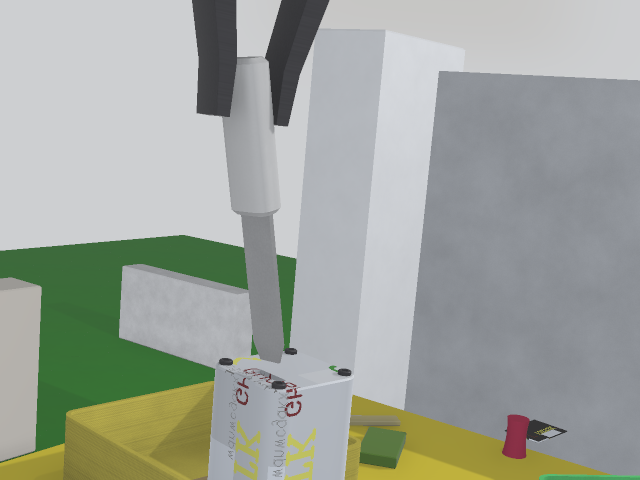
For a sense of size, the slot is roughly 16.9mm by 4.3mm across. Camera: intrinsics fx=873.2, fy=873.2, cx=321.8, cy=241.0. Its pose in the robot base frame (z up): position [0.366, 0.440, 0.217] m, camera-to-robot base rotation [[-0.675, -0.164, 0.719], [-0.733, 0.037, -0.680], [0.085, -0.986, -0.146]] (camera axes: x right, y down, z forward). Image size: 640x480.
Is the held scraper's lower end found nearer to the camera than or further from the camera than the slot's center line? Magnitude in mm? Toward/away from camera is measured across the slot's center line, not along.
Nearer, 0.1 mm
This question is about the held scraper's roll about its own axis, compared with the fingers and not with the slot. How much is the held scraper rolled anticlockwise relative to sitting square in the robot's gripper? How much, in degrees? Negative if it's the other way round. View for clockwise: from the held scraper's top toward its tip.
22.7
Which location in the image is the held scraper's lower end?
(270,360)
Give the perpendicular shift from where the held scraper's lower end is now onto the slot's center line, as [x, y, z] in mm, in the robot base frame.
[0.1, 0.0, 0.0]
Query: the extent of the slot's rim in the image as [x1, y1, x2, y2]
[252, 369, 286, 382]
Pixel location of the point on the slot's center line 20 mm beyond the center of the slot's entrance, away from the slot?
(272,328)
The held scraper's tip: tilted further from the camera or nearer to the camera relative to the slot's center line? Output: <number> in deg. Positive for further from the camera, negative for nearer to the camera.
6.7
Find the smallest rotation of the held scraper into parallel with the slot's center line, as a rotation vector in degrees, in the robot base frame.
[11, -1, 0]
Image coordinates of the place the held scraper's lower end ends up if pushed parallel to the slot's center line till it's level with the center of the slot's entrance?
(269,375)
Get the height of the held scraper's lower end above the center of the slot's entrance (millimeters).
6.2 mm
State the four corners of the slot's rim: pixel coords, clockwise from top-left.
(252,370), (260,369), (286,380), (278,382)
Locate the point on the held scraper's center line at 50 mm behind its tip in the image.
(259,243)
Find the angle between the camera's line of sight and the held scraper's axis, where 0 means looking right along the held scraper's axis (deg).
67.2 degrees
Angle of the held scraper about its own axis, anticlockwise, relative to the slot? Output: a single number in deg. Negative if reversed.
10.7
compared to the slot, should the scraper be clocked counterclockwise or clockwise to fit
clockwise
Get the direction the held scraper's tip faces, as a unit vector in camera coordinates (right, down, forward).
[0.07, 0.96, 0.26]
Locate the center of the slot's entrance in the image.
(269,375)
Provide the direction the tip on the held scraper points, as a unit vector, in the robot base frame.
[-0.02, -0.20, -0.98]
